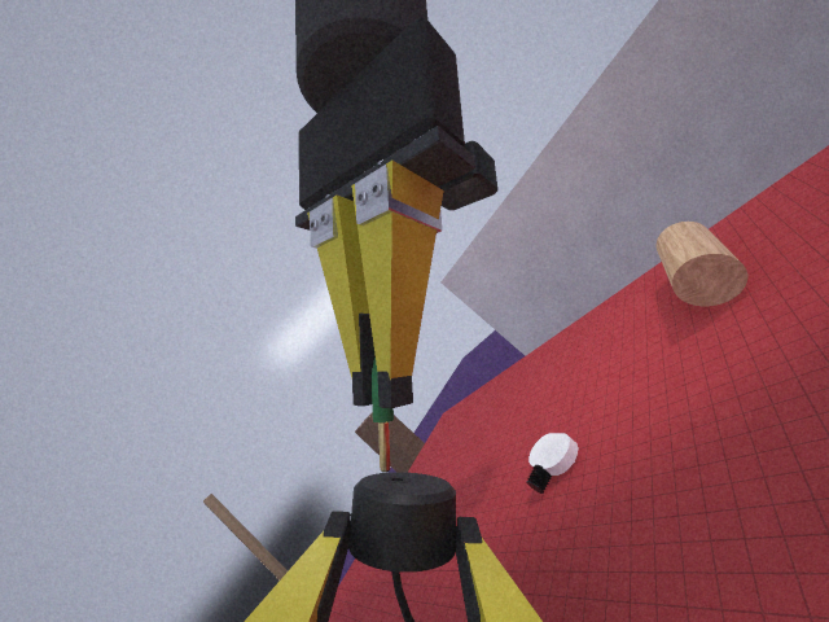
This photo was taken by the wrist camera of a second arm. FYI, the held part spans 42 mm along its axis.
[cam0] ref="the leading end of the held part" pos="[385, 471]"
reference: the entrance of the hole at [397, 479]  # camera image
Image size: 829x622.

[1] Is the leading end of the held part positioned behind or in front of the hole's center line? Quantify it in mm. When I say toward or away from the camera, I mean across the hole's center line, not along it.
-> in front, 1.6 mm

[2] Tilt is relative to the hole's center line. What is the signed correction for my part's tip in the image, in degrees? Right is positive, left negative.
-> -6.3°

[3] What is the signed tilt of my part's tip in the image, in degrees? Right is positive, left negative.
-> 6.3°
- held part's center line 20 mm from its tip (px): [383, 415]
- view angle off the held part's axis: 74.7°
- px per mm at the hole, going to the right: 2.6
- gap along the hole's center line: 3.2 mm
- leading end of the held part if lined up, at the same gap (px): [397, 470]
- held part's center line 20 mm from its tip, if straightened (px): [388, 414]
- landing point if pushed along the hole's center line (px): [384, 480]
